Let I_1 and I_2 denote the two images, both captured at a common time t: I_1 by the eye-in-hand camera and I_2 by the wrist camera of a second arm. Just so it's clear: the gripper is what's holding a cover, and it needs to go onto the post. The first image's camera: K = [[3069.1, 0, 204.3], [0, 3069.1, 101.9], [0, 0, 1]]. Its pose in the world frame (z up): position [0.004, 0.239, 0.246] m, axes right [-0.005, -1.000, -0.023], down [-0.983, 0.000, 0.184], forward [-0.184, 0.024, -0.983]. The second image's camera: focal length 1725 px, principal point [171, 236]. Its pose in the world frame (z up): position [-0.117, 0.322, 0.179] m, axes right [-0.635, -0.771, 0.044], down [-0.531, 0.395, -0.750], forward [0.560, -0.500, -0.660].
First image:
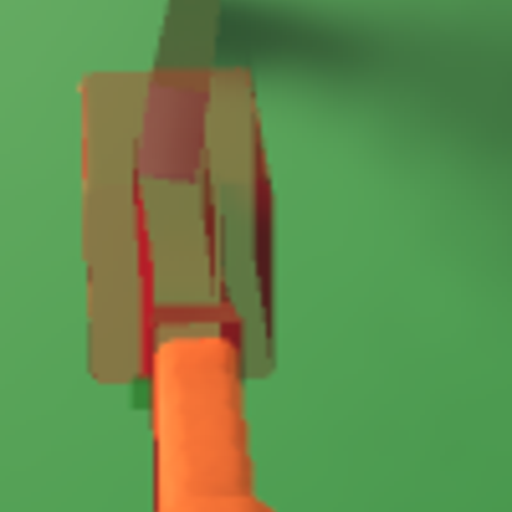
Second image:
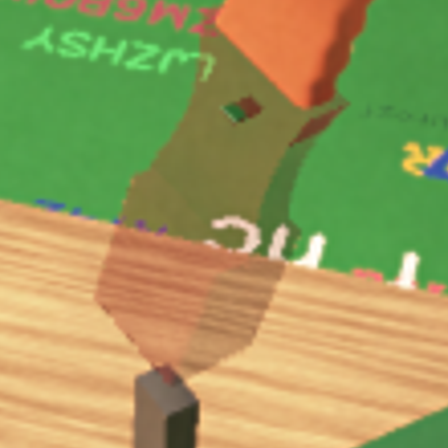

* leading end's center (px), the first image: [167, 162]
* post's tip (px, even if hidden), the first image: [172, 134]
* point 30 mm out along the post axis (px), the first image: [153, 245]
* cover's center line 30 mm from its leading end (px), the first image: [194, 406]
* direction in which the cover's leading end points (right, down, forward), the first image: [-0.06, -0.39, 0.92]
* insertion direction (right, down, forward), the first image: [0.02, -0.18, 0.98]
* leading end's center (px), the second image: [171, 321]
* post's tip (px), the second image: [167, 388]
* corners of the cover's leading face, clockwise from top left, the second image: [89, 296], [172, 257], [252, 347], [170, 390]
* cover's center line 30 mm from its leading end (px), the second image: [261, 90]
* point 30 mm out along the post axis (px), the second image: [182, 140]
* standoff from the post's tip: 8.8 mm
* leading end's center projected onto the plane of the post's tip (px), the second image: [167, 388]
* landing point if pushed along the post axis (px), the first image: [172, 133]

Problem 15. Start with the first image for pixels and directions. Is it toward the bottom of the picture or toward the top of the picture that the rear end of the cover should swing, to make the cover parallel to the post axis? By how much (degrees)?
up, 12°

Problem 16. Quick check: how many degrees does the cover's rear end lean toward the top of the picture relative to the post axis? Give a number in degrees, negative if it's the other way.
-12

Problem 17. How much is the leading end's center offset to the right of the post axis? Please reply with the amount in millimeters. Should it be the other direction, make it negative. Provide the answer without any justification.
0.0

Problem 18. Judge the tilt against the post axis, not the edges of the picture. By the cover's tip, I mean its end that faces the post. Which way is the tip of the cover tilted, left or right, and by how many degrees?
Left, 4 degrees

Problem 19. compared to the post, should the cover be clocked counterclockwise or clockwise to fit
clockwise

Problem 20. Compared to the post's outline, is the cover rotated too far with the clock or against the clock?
against
